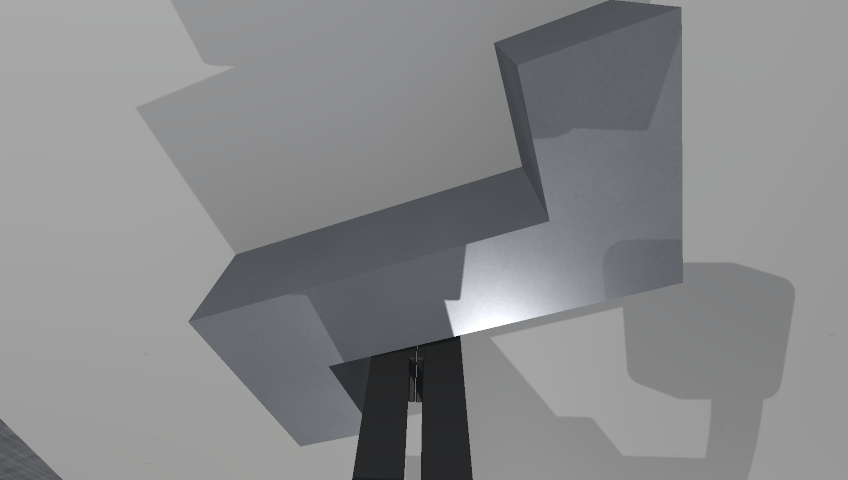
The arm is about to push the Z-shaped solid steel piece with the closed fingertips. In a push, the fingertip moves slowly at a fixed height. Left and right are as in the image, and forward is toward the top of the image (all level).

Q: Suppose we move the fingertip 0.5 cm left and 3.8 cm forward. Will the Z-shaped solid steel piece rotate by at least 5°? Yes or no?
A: Yes

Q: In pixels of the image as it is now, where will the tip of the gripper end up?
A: [400, 252]

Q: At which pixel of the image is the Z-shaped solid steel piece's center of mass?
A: [425, 266]
